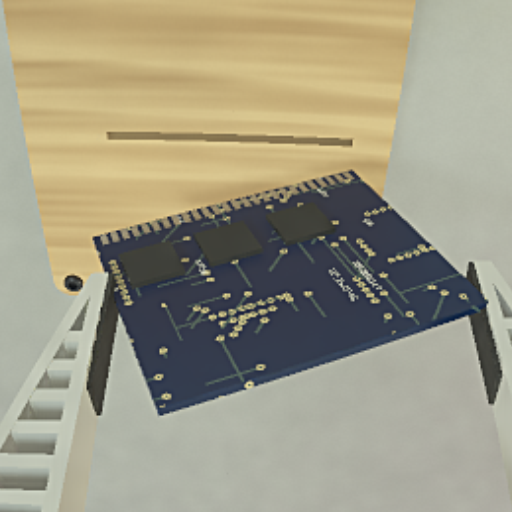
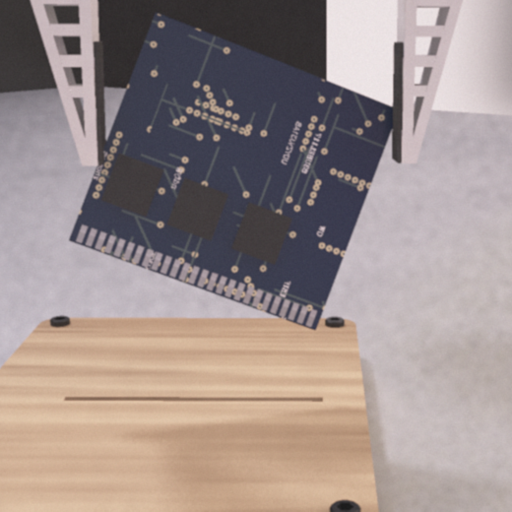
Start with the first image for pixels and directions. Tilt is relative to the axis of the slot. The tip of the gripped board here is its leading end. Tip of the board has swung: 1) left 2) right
1

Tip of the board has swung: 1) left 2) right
1

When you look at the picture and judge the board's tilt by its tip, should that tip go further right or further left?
The tip should go further right.

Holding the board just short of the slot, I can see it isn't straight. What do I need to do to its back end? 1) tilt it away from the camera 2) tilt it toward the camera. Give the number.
1

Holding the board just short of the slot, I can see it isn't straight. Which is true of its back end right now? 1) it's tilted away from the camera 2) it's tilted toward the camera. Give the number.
2

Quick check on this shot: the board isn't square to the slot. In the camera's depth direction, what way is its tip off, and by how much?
Away from the camera, 14°

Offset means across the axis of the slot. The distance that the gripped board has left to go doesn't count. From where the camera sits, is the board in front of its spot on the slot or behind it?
in front

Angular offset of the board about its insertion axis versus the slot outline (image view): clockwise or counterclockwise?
counterclockwise

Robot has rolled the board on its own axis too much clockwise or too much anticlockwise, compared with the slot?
anticlockwise

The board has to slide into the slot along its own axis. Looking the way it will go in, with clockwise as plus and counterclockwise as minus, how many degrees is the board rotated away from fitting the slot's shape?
-5°
